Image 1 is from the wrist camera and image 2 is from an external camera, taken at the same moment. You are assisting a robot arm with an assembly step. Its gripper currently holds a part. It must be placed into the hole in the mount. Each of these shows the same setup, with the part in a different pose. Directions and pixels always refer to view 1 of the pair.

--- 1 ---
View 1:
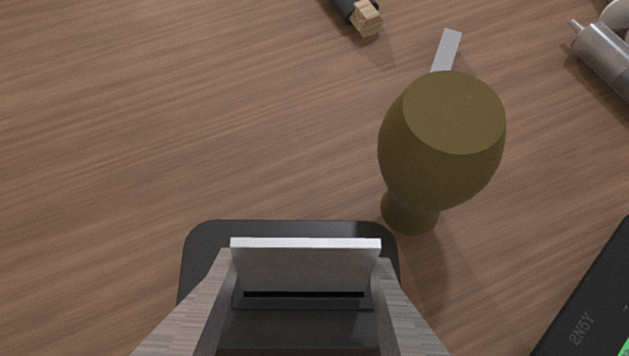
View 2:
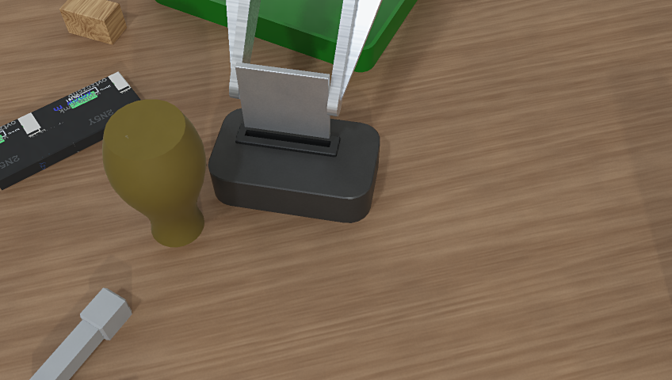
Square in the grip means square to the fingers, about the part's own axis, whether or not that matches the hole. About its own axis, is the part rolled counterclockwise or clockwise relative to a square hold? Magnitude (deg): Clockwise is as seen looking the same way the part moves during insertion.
counterclockwise, 3.4°

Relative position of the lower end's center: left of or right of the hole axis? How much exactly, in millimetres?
0 mm

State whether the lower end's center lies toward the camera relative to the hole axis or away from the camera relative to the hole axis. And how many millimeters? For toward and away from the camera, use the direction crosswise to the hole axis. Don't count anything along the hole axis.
0 mm

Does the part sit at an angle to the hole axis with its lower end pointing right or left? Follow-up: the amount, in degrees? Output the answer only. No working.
right, 0.2°

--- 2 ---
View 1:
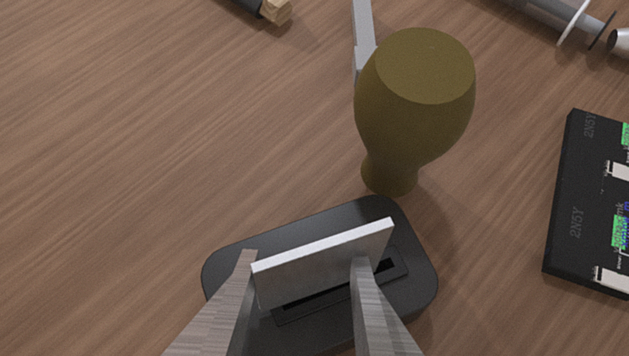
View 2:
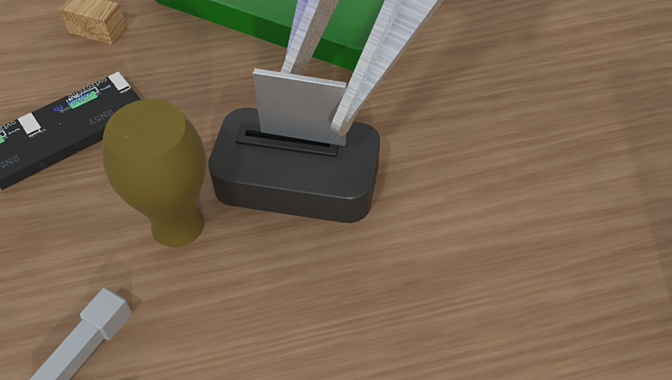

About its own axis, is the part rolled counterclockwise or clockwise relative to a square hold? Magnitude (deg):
counterclockwise, 23.6°

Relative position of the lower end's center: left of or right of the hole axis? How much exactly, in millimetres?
left, 7 mm

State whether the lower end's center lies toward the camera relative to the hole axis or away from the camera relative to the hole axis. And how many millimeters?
toward, 5 mm

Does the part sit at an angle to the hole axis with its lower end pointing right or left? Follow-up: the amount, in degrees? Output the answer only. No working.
0.0°

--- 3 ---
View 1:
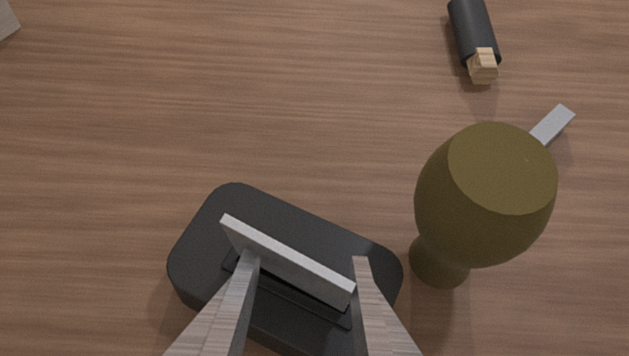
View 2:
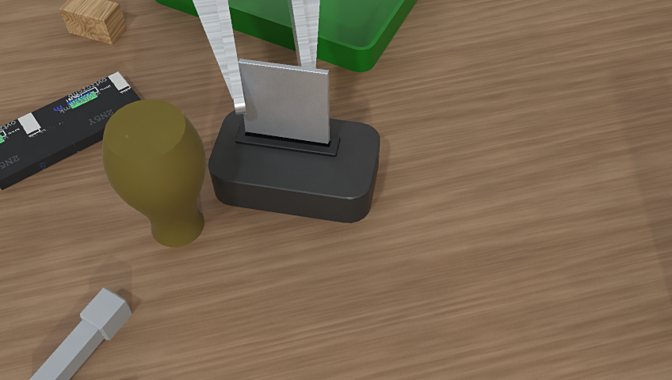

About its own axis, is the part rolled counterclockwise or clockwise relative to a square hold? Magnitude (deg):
clockwise, 25.1°

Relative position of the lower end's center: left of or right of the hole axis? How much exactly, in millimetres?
0 mm

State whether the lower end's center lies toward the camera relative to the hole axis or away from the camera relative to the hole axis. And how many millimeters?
0 mm

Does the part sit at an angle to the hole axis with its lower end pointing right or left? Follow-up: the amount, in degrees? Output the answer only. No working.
right, 2.8°

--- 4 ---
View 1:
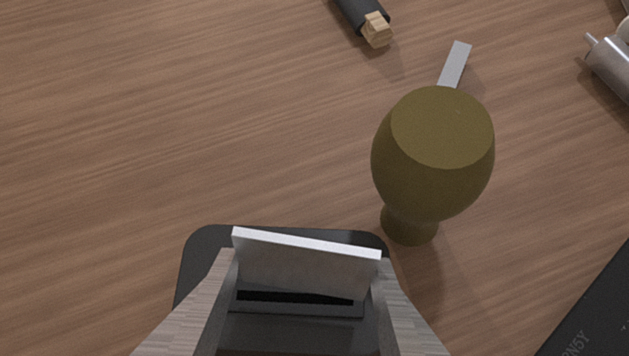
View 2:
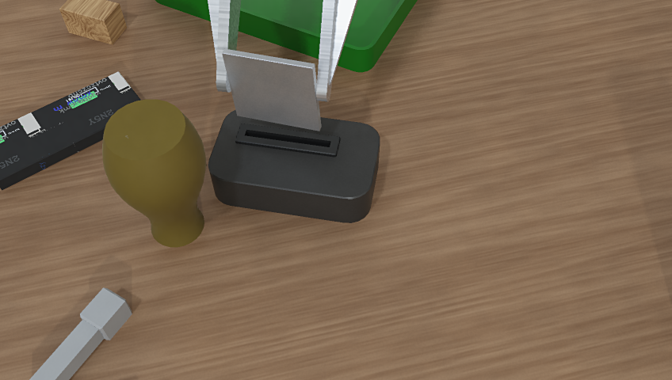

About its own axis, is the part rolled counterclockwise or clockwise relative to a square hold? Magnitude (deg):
clockwise, 6.1°

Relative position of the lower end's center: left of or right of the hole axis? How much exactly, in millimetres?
right, 4 mm

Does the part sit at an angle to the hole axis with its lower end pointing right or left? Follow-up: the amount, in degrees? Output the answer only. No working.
left, 2.8°

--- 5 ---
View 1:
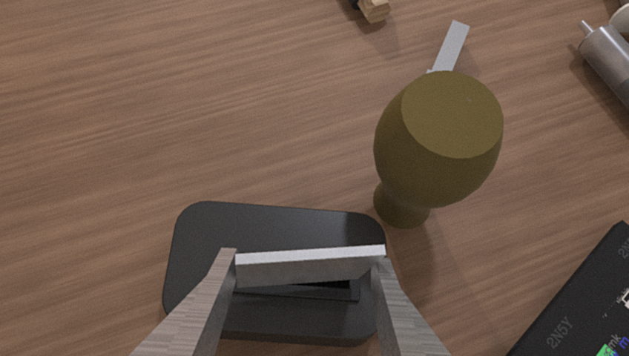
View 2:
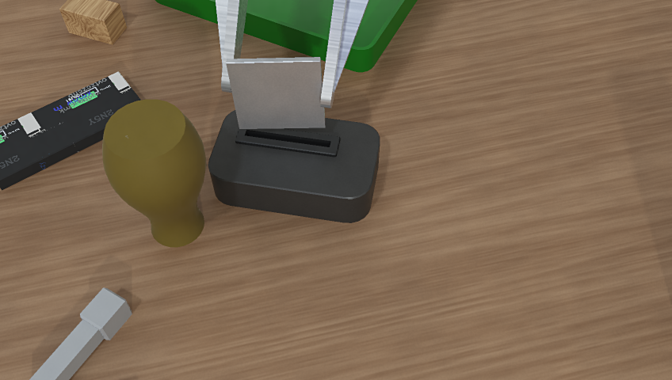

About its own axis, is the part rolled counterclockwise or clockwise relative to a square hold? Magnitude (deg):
counterclockwise, 8.6°

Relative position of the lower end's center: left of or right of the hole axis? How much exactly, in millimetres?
right, 3 mm

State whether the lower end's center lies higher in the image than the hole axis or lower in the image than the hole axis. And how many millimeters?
lower, 2 mm

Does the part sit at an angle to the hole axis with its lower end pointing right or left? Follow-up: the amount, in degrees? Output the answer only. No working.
left, 3.0°

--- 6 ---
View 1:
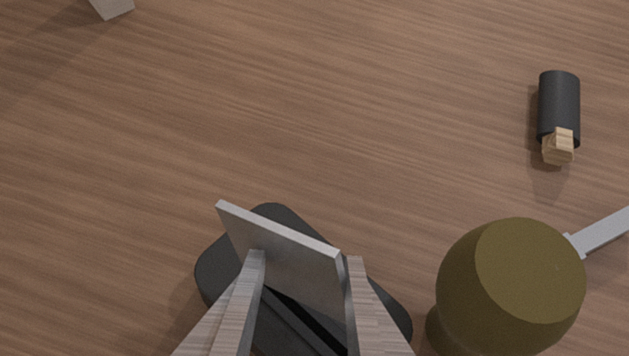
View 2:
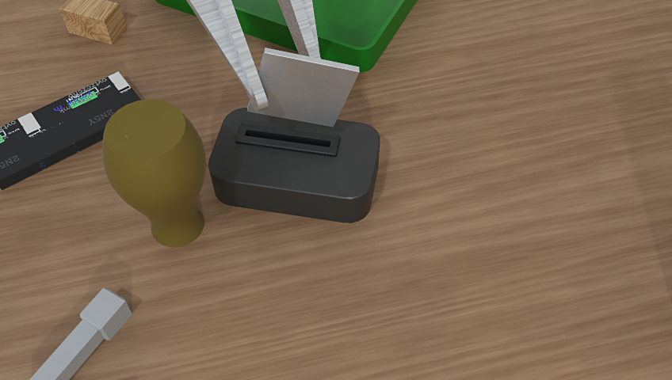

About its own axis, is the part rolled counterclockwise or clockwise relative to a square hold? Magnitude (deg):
clockwise, 29.3°

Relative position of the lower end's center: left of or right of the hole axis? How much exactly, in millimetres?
left, 2 mm

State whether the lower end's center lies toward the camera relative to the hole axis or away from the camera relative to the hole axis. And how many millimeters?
away, 1 mm

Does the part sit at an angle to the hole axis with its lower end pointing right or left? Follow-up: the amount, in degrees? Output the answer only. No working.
right, 14.4°
